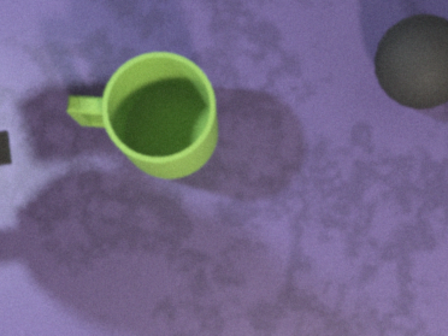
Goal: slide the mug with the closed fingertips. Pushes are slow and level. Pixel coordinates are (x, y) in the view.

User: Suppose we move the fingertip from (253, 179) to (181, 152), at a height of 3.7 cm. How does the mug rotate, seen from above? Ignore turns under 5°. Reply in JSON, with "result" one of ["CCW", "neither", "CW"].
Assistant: {"result": "CW"}
